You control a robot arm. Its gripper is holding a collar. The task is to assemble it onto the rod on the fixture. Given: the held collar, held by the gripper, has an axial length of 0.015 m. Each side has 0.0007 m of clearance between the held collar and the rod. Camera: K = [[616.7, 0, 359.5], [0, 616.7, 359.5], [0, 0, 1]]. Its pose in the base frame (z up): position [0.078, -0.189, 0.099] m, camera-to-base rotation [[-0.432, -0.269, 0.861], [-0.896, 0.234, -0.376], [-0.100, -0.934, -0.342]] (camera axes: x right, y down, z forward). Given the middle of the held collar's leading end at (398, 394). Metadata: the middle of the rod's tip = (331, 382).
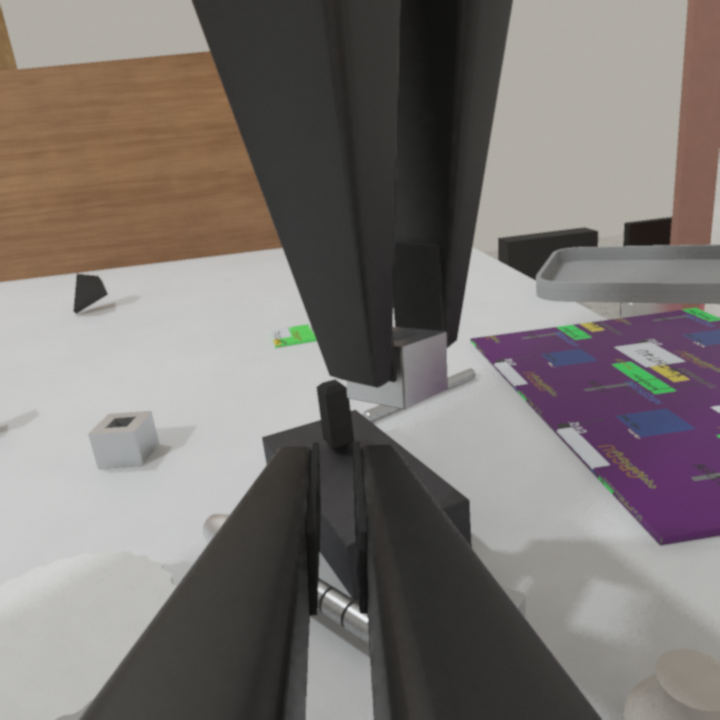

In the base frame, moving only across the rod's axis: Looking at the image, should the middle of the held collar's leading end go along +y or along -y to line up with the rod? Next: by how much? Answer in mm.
+y, 2 mm
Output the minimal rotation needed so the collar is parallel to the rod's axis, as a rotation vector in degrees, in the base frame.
[-5, -5, 0]
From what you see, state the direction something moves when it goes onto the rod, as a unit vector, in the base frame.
[0.00, 0.00, -1.00]
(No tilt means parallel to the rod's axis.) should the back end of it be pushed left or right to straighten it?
left
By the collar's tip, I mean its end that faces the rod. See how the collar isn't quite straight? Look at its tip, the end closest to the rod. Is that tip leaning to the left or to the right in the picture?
Left
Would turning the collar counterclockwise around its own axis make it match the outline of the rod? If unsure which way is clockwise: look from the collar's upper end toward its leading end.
no
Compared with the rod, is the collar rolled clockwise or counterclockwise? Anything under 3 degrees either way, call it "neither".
counterclockwise
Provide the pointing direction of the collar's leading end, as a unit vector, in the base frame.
[-0.09, 0.08, -0.99]
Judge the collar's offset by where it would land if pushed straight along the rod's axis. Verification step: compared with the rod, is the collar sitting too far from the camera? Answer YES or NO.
NO
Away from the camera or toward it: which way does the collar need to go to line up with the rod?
away
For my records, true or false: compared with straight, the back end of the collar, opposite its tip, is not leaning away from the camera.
False
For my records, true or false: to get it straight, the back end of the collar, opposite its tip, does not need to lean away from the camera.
True
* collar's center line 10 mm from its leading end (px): (395, 355)
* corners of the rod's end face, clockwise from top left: (322, 382), (335, 378), (340, 383), (327, 386)
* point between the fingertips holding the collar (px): (396, 362)
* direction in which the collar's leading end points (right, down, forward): [0.06, 0.97, 0.24]
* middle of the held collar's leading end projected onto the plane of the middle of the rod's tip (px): (401, 428)
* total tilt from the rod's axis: 6.8 degrees
